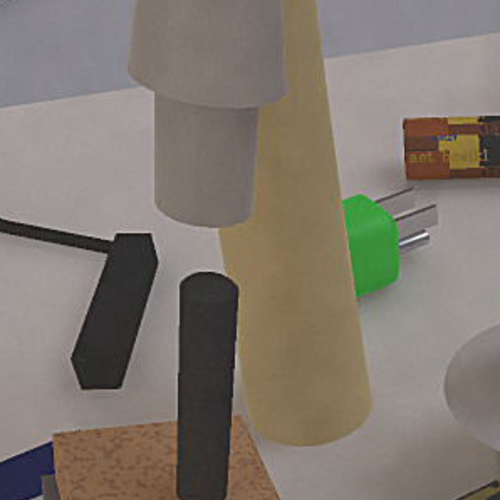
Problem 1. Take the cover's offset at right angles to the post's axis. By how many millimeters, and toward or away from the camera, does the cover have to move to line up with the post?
18.3 mm toward the camera.
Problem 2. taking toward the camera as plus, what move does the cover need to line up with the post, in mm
+18.3 mm
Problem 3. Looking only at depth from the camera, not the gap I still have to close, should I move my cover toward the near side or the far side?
Toward the near side.
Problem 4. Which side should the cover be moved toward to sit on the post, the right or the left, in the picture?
right
